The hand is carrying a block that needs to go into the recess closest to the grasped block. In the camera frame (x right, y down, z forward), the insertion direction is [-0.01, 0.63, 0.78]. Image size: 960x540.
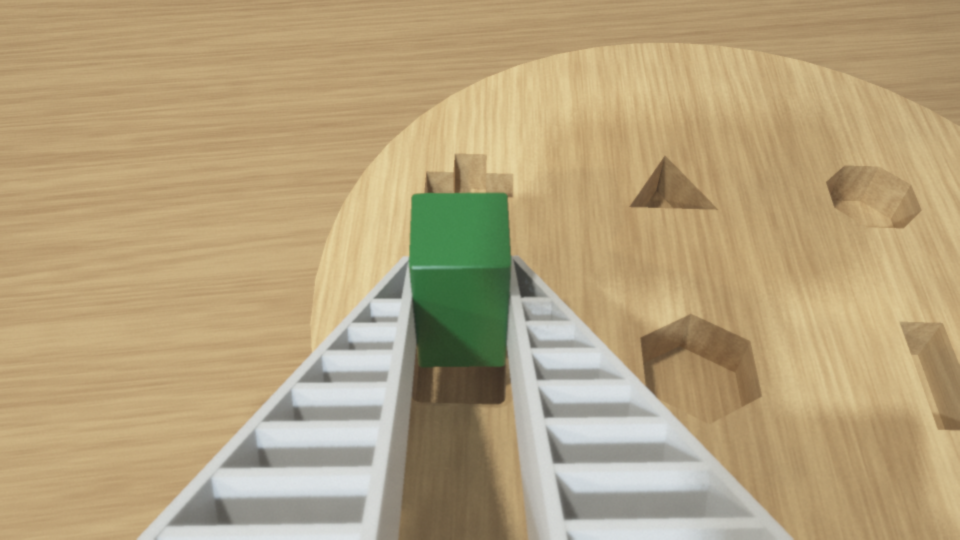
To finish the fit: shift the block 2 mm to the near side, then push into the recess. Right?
No. Twist the block 3° clockwise, as seen from its rear end. Then make that move, and guide it straight in.
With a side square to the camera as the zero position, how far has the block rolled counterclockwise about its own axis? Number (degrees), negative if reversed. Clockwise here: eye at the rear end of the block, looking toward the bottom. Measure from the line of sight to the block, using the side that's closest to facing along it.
-1
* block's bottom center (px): (461, 331)
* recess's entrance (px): (460, 358)
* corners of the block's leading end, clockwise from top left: (420, 297), (502, 296), (506, 366), (418, 368)
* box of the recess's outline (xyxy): [409, 319, 506, 400]
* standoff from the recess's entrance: 7 mm
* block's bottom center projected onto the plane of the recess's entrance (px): (462, 349)
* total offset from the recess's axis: 3 mm
